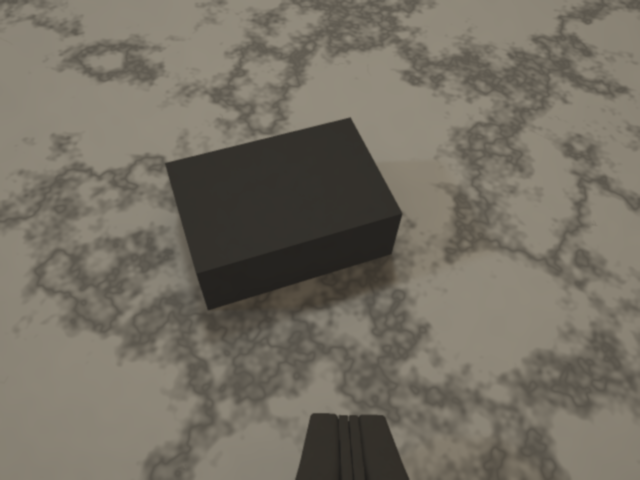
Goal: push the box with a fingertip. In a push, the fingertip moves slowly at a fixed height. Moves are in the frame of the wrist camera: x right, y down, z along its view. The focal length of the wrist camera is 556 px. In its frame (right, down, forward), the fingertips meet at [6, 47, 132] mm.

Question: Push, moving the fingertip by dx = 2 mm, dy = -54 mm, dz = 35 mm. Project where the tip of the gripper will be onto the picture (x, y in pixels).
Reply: [346, 214]

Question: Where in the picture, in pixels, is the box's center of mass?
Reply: [282, 210]

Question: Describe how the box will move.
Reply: It slides, and turns counterclockwise by about 20° (seen from above).
